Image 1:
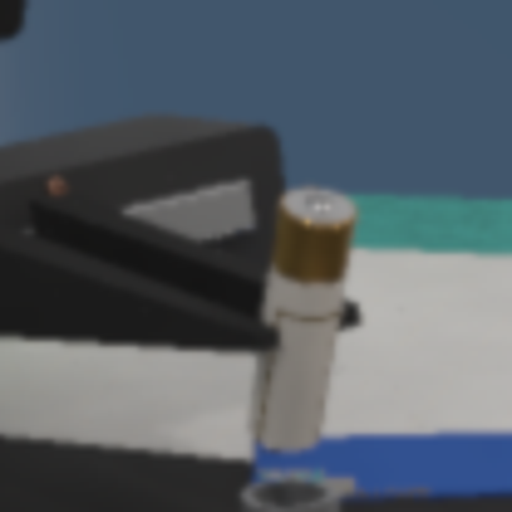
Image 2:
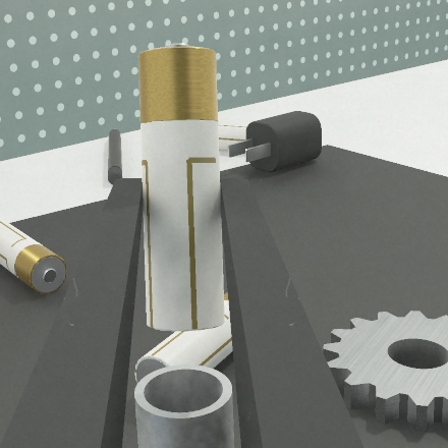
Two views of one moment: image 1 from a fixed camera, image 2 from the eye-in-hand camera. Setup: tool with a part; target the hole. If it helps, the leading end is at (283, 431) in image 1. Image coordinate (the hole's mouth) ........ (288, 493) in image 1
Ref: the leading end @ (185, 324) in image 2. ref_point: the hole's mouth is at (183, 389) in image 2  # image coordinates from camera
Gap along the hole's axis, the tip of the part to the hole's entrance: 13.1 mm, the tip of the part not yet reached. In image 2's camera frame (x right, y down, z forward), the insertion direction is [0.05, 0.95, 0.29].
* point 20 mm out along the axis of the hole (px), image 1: (285, 396)
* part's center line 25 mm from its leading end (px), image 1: (300, 321)
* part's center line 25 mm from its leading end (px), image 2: (181, 188)
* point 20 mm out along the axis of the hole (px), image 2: (177, 292)
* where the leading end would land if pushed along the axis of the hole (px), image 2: (189, 387)
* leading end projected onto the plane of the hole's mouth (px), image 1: (285, 495)
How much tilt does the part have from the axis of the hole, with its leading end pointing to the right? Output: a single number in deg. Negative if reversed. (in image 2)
-1
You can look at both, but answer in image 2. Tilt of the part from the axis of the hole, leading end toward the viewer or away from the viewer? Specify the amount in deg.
18° toward
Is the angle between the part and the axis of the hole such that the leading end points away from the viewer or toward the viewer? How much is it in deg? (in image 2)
18° toward
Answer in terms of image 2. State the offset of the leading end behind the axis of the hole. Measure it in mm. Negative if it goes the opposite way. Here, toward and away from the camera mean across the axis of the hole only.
1
